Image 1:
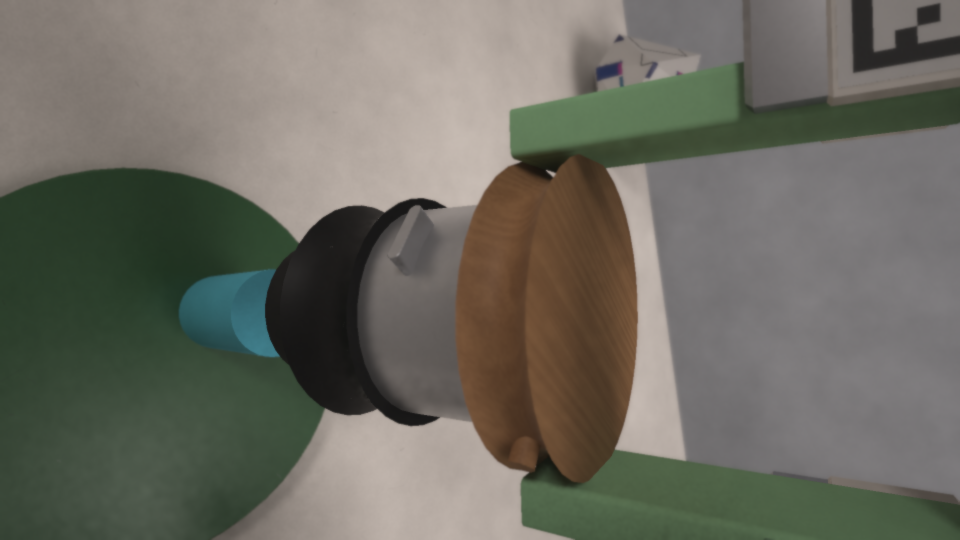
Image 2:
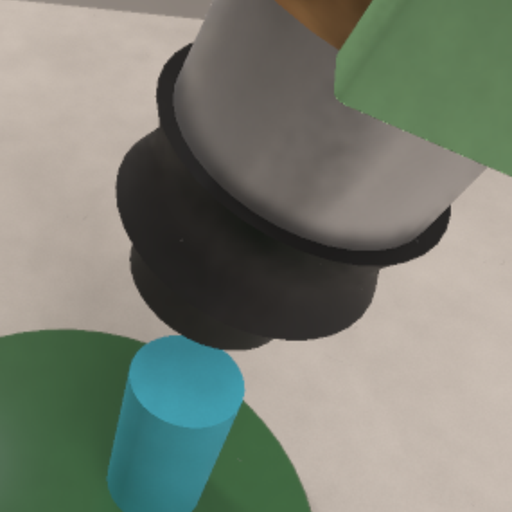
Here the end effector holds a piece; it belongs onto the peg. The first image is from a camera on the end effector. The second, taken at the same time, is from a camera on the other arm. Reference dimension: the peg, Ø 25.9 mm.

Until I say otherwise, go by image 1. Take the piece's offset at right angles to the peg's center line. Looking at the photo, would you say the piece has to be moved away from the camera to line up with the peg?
Yes

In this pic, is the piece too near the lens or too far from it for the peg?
Too near

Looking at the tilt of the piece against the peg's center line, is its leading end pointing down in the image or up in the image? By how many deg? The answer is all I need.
up, 1°

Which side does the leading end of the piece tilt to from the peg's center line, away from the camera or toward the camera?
toward

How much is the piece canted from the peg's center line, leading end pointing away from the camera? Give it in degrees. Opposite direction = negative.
-13

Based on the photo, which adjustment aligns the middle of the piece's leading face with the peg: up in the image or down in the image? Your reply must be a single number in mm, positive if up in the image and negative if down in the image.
-1.4

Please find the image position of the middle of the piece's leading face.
[320, 307]

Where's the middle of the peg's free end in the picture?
[276, 312]

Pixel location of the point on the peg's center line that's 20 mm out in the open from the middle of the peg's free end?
[309, 313]

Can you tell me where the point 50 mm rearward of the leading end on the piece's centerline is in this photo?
[489, 311]

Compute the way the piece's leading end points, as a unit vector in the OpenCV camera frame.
[-0.85, 0.02, 0.52]

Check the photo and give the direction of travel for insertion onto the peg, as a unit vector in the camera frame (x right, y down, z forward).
[-0.71, 0.05, 0.70]

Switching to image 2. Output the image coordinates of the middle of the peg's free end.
[187, 379]

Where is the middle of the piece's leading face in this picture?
[210, 279]

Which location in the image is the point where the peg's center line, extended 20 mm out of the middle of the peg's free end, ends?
[206, 319]

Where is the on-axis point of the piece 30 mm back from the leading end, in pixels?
[291, 161]

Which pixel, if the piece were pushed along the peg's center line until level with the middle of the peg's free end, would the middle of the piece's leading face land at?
[181, 372]

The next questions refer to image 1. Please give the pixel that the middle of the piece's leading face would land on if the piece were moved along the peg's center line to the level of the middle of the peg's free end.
[271, 307]

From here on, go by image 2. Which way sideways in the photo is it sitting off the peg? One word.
left

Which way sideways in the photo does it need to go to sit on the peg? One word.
right
